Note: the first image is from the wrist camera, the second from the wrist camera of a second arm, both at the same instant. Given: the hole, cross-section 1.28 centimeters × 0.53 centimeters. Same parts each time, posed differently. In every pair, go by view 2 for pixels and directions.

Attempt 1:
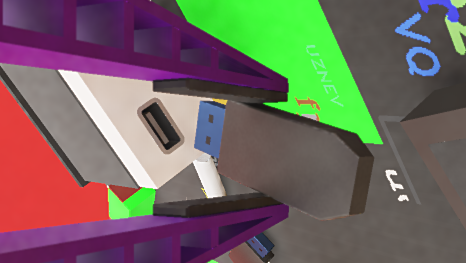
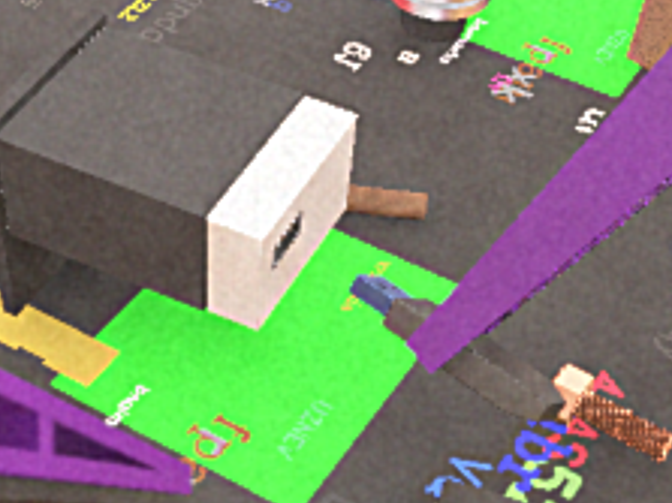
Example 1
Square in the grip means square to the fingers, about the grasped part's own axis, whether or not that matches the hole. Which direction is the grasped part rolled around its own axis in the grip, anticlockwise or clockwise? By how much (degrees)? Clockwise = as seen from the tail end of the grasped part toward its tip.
anticlockwise, 1 degree

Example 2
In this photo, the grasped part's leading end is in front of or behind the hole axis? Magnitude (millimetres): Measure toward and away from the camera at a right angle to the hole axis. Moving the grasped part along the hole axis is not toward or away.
behind, 0.4 mm

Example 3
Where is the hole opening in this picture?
(287,240)

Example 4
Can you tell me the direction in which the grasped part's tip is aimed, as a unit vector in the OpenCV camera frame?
[-0.71, -0.60, 0.37]

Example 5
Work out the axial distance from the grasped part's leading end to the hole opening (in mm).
20.6 mm

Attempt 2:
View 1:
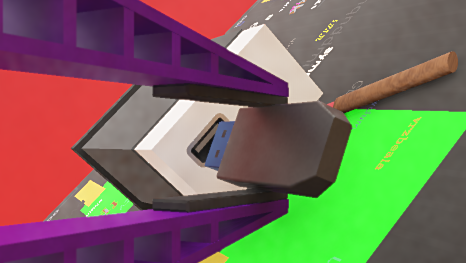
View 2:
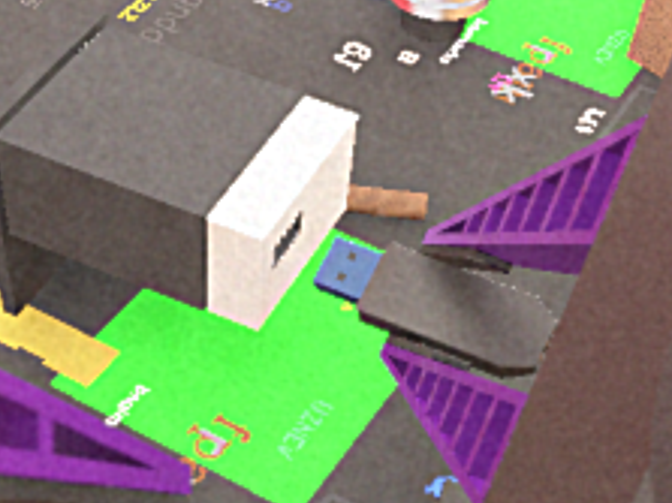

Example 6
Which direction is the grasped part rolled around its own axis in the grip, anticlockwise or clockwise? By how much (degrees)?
clockwise, 20 degrees

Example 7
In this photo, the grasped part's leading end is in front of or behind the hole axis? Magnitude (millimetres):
in front, 3.0 mm

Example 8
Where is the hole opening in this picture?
(287,240)

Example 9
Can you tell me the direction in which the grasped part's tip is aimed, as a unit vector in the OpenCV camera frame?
[-0.87, -0.41, 0.26]

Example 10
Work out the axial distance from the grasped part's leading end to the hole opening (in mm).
11.1 mm

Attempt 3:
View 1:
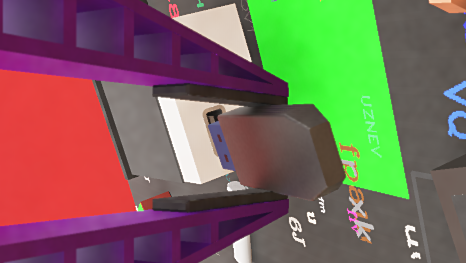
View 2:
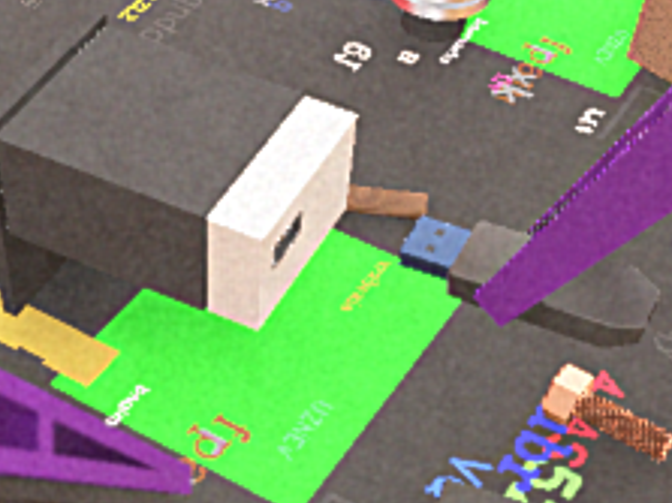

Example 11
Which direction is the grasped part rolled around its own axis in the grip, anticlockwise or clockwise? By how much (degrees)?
anticlockwise, 21 degrees

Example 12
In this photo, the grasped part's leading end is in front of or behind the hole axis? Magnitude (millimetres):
in front, 8.4 mm

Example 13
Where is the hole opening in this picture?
(287,240)

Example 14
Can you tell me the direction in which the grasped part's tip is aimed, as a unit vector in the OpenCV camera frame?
[-0.88, -0.37, 0.28]

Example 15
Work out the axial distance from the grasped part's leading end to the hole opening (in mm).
28.7 mm

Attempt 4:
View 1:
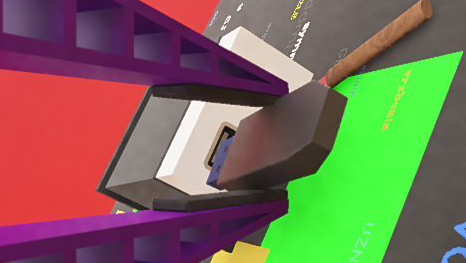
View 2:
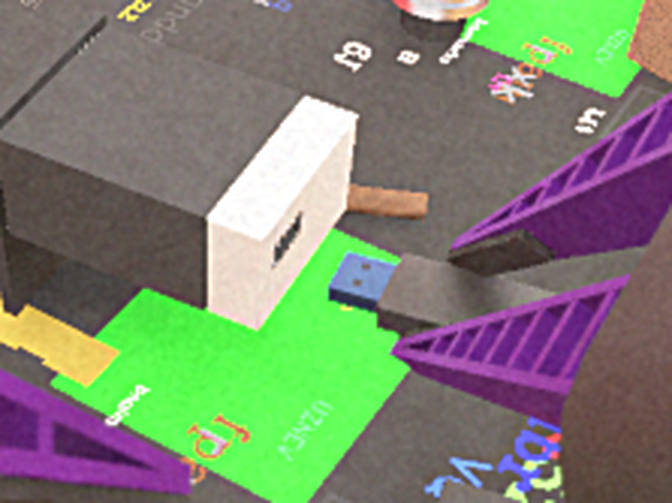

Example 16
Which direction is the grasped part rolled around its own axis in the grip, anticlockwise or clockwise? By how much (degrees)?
clockwise, 26 degrees

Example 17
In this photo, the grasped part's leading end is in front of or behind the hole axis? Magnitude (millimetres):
in front, 9.8 mm

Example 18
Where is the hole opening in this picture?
(287,240)

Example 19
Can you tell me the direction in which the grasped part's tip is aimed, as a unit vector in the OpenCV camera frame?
[-0.92, -0.32, 0.24]

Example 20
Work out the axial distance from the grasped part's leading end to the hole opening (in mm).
16.5 mm

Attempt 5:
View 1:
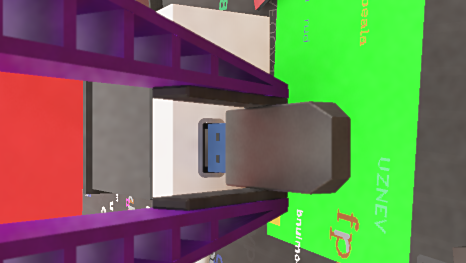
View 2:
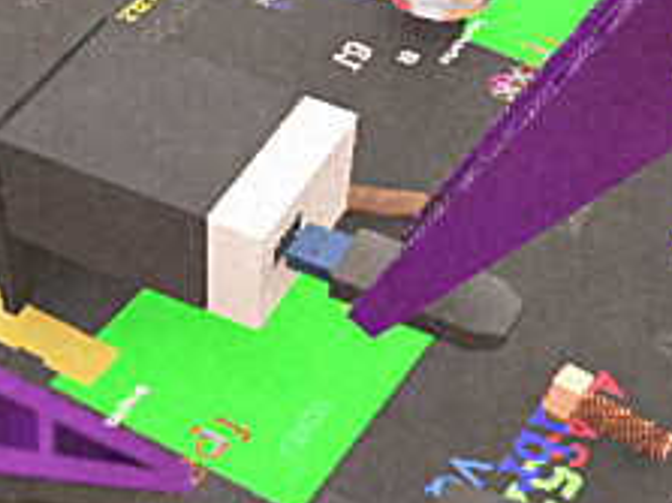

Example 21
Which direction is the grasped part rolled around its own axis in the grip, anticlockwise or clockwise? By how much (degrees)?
0 degrees

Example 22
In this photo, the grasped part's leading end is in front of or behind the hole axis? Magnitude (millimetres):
0.0 mm

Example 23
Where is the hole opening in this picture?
(287,240)

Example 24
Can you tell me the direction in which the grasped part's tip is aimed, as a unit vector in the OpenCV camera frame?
[-0.89, -0.40, 0.23]

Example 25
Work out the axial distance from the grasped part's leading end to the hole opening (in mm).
2.3 mm
